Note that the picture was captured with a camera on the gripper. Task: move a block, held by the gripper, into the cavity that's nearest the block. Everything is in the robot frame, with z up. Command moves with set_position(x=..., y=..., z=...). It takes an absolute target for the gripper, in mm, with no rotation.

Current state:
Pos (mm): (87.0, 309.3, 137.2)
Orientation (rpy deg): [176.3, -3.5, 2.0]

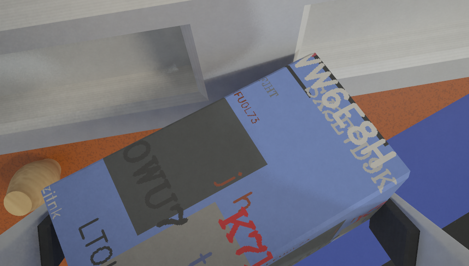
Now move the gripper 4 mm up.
set_position(x=87.0, y=309.3, z=141.2)
